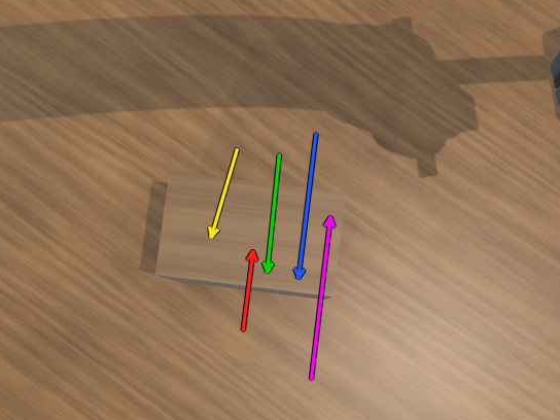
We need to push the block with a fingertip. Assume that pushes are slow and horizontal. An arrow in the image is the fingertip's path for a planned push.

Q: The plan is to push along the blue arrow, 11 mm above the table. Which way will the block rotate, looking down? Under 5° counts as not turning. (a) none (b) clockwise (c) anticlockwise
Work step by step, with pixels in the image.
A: The push goes from [315, 134] to [298, 277].
In the image, it goes mostly down.
The center of mass is at [252, 240]. Projected to the push's height, it's at [254, 245].
The push's line passes right of the center of mass.
Pushing down, right of the center of mass, turns it clockwise.
Answer: b
